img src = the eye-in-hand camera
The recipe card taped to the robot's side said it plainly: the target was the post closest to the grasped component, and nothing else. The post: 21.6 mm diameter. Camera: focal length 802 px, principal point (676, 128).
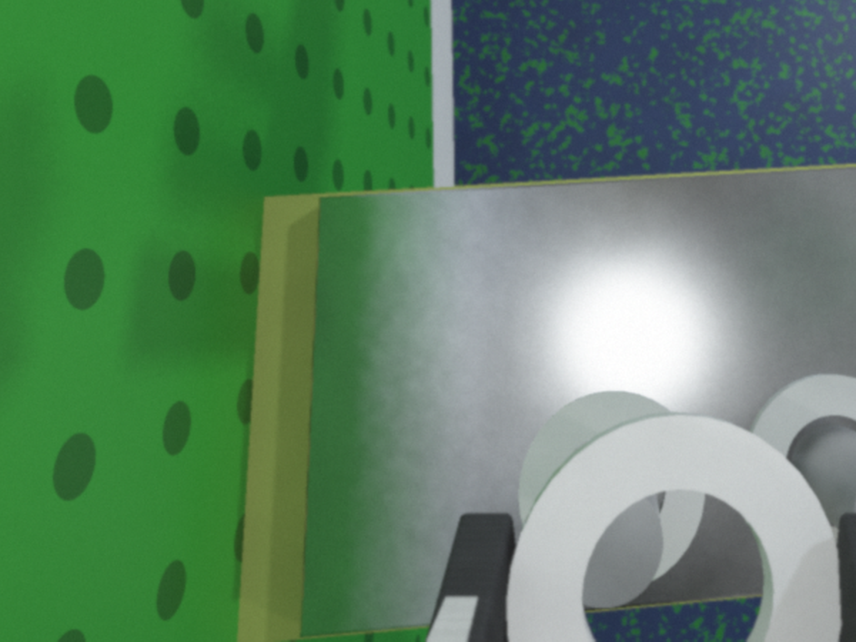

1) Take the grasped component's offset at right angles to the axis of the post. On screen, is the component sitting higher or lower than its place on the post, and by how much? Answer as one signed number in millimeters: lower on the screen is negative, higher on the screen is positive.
+2.4 mm
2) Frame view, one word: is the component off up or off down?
up
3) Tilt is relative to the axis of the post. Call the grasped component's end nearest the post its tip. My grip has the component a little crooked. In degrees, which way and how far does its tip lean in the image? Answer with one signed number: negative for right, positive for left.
4.1°
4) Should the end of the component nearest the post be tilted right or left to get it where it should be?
right
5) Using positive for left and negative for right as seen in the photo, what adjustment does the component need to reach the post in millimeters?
+11.0 mm
